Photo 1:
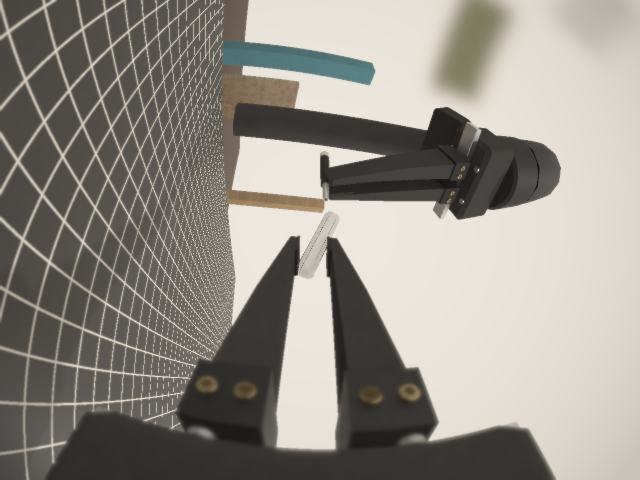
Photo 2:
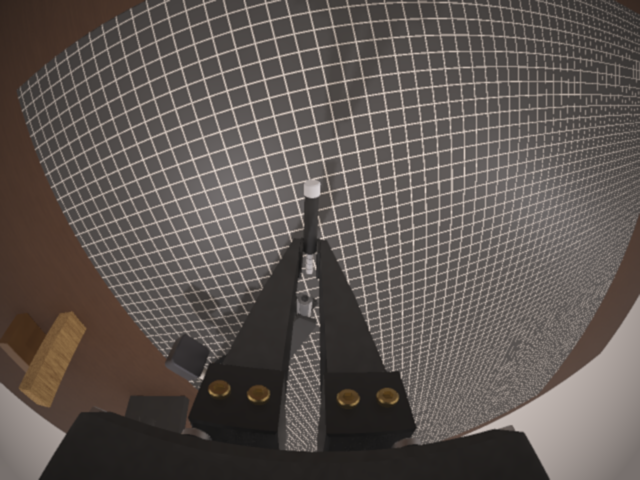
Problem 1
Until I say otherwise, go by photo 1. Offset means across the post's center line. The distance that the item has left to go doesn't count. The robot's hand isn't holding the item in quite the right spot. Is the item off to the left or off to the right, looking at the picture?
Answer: It's off to the right.
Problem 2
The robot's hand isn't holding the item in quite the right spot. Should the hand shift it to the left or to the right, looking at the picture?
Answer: It should shift it to the left.
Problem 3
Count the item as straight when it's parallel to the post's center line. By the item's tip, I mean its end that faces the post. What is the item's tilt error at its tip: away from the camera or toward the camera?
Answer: The tip is off by 5° away from the camera.
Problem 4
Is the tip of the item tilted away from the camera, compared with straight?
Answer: Yes
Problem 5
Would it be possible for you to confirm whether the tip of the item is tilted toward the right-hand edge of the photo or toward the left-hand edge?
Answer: It is tilted toward the right-hand edge.
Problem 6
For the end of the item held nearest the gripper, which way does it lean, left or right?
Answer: left
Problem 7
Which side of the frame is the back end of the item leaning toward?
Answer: Left
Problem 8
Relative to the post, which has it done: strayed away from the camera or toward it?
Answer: toward
